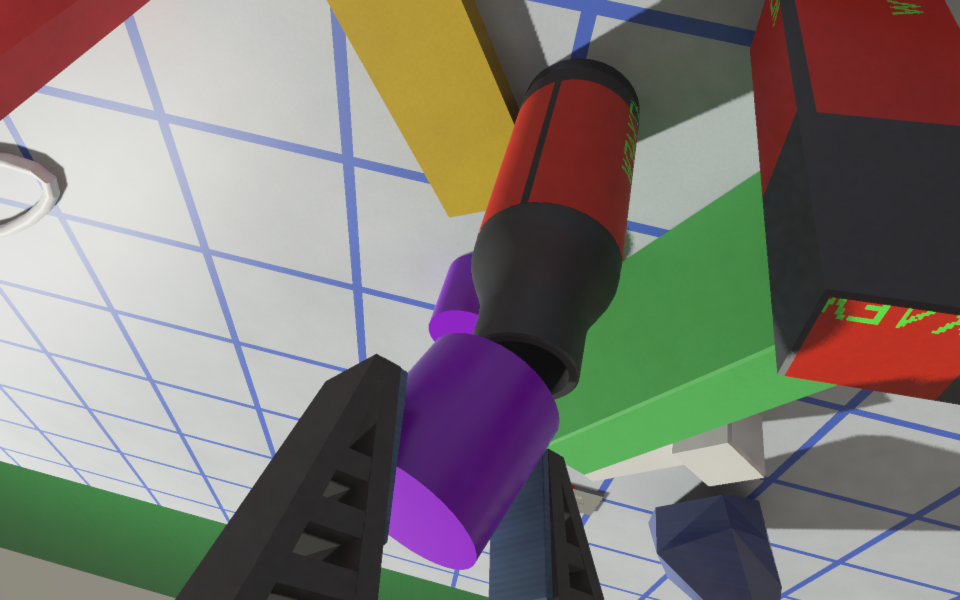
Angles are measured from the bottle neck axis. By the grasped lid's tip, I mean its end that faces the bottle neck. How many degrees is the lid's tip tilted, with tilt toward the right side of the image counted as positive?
19.0°
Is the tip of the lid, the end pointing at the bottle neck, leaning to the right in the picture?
Yes
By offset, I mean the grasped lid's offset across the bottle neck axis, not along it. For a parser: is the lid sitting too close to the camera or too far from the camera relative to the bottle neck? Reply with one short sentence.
It is too close to the camera.
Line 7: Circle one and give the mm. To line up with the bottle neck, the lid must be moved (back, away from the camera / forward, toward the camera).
Back, away from the camera, 2.1 mm
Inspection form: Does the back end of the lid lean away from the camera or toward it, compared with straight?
The back end leans 2.3° toward the camera.
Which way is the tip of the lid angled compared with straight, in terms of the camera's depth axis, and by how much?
Away from the camera, 2.3°
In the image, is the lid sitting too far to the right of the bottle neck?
No
